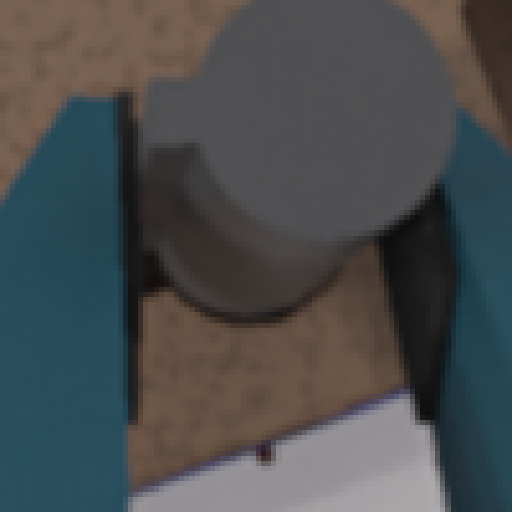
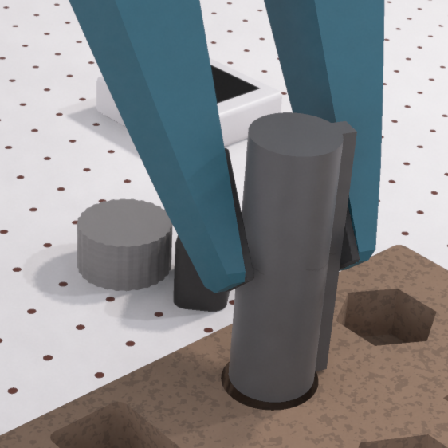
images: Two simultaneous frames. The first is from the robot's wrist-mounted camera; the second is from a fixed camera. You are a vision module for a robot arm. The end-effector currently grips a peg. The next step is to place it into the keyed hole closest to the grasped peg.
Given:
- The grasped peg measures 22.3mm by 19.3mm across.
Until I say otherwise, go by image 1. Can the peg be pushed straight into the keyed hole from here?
Not yet. Twist the peg 18.3 deg anticlockwise, as seen from its back end. Then push it straight in.
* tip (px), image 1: (245, 225)
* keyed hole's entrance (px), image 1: (249, 222)
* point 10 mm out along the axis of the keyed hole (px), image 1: (259, 210)
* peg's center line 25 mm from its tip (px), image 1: (271, 187)
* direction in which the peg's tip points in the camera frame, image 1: [-0.03, 0.20, 0.98]
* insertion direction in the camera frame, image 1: [-0.04, 0.18, 0.98]
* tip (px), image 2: (271, 374)
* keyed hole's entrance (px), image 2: (269, 378)
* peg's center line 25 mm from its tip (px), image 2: (280, 282)
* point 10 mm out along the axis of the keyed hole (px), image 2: (272, 342)
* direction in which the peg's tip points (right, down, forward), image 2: [-0.11, 0.88, 0.47]
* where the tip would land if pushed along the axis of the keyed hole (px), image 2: (271, 377)
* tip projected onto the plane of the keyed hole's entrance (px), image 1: (244, 226)
